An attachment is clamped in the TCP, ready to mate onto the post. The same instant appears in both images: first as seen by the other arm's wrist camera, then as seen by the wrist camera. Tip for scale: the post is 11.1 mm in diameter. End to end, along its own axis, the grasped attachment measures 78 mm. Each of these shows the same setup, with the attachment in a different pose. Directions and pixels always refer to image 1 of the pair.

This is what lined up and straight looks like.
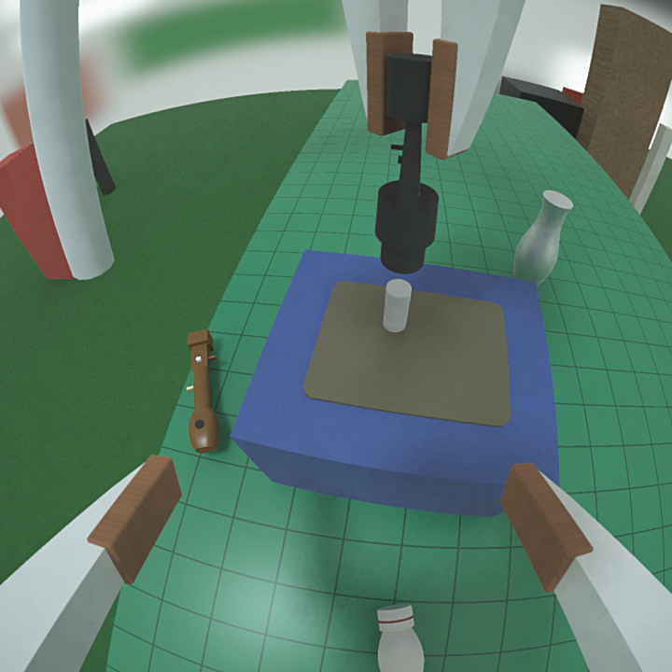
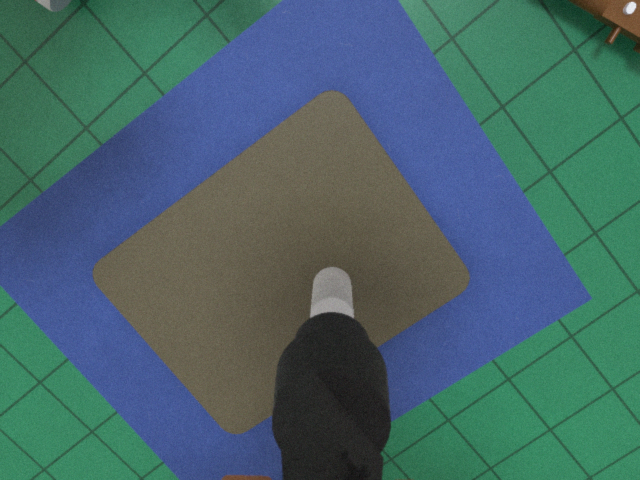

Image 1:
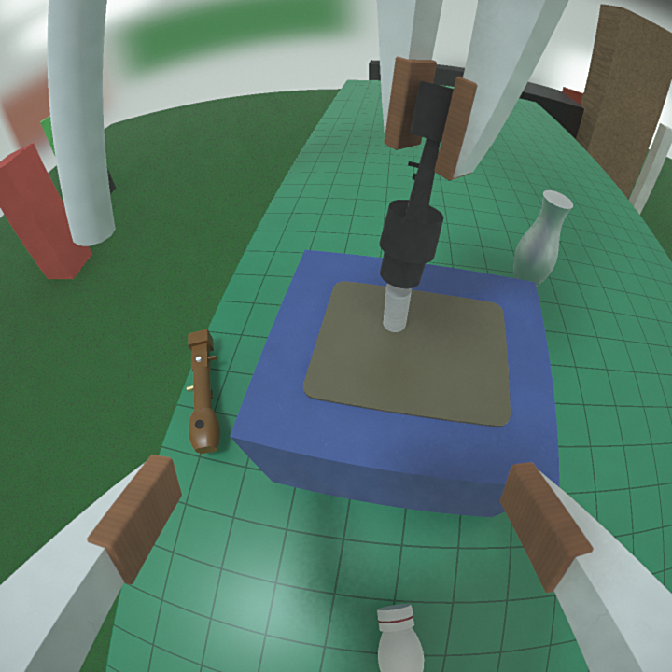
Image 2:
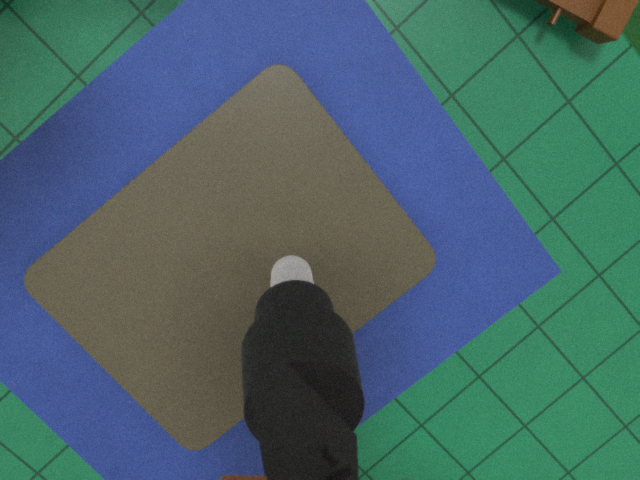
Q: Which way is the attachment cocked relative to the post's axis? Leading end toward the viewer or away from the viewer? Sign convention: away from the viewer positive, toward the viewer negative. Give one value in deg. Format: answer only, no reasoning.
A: -11
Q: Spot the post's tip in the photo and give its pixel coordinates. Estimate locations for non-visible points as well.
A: (398, 288)
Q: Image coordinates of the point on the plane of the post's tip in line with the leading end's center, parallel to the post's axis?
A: (398, 288)
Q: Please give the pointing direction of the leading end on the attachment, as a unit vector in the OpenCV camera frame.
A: [-0.11, 0.72, 0.69]
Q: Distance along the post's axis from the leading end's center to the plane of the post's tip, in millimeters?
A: 7 mm

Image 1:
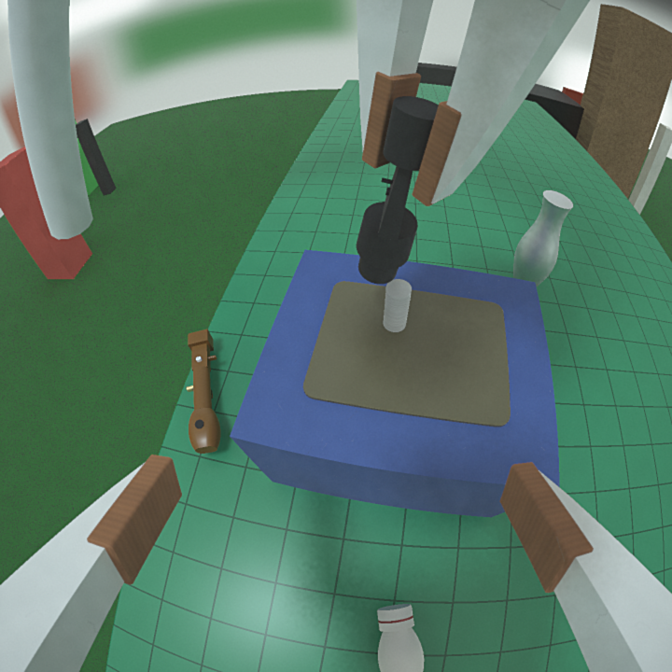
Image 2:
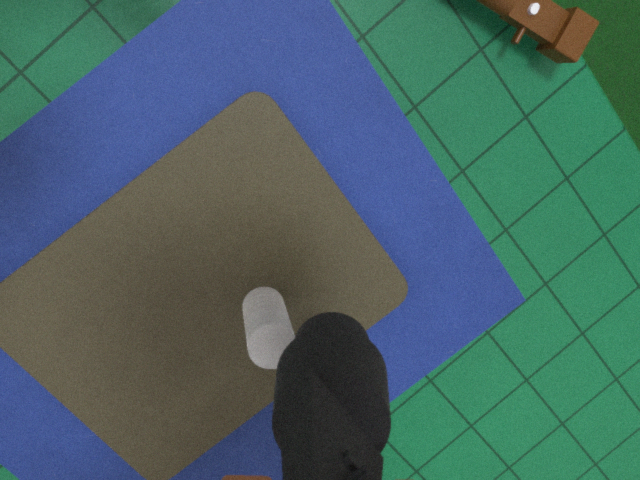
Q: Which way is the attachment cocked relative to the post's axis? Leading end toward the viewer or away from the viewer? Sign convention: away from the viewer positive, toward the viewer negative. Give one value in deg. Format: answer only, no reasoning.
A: 7
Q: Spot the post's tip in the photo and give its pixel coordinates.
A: (398, 288)
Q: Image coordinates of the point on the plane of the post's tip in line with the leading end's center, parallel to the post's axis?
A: (377, 272)
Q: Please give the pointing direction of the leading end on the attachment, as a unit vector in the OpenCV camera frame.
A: [-0.08, 0.47, 0.88]
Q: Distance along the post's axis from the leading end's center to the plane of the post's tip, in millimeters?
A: 2 mm
